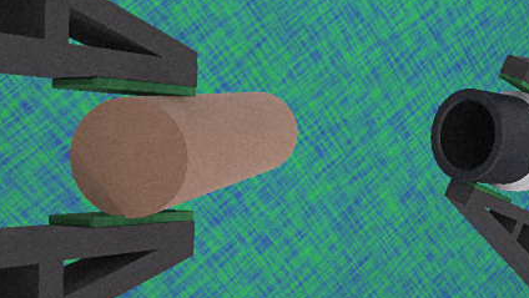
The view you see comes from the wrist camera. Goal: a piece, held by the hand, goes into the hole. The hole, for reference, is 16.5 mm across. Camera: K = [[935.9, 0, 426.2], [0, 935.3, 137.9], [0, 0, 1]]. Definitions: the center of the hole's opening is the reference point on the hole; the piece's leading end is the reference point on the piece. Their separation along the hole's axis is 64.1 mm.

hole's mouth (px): (465,134)
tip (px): (258,131)
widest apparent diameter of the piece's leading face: 80 px
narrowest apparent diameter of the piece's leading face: 77 px
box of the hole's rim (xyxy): [438, 100, 493, 169]
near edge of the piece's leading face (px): (297,134)
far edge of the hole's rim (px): (439,132)
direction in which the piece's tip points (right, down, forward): [0.08, -0.06, 0.99]
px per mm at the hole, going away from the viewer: 3.3
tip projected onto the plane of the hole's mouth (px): (472,153)
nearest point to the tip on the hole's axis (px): (251,108)
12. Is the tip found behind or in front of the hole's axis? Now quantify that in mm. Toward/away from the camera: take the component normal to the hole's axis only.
2.6 mm in front
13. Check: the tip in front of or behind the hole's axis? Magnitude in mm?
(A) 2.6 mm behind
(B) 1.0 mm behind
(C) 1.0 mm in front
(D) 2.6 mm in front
D
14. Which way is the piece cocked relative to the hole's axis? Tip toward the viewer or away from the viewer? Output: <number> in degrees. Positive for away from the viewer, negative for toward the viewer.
+36.2
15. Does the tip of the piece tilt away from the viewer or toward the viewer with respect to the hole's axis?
away
